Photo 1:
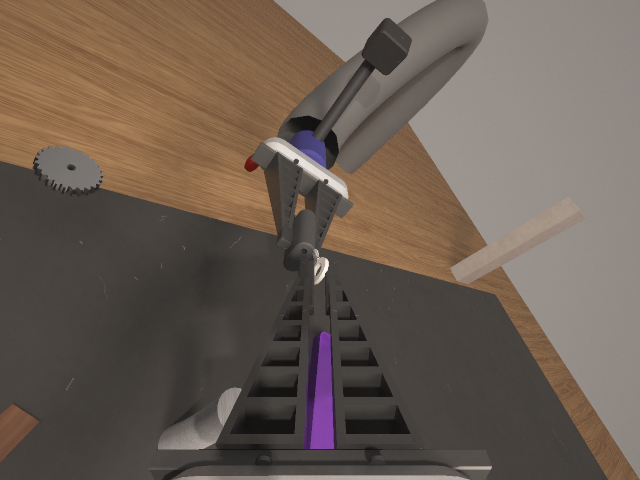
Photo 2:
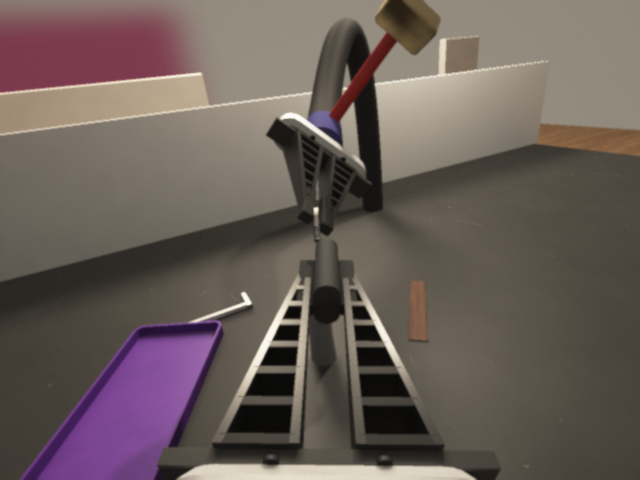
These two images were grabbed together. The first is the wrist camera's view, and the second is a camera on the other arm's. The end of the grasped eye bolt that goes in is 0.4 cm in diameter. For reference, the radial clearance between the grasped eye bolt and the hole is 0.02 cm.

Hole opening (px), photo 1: [303, 251]
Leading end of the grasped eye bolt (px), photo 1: [315, 251]
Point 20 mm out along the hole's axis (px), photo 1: [302, 271]
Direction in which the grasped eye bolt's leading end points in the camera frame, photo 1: [-0.11, -0.51, 0.86]
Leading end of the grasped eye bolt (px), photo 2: [317, 240]
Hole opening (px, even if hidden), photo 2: [327, 247]
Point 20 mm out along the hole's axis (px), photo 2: [327, 230]
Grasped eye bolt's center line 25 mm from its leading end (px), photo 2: [315, 217]
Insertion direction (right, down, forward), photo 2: [-0.01, 0.53, -0.85]
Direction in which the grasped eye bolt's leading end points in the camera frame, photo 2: [0.04, 0.62, -0.79]
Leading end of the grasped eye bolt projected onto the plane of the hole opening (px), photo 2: [317, 241]
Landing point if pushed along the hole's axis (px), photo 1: [315, 251]

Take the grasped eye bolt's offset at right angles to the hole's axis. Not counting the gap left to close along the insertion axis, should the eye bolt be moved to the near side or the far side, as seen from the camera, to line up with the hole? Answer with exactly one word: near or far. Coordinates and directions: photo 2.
far

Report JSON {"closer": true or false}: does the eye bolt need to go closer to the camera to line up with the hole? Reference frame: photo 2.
{"closer": false}

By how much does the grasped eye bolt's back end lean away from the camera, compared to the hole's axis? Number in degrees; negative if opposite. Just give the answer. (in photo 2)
-6.0

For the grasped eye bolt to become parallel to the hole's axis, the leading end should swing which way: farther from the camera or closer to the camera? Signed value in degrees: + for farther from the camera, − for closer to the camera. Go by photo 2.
-6.0

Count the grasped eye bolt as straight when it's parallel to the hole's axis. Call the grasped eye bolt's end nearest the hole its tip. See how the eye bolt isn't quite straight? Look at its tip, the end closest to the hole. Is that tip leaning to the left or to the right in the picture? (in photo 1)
Left

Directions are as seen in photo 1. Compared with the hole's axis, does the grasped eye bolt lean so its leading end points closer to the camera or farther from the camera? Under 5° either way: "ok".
ok
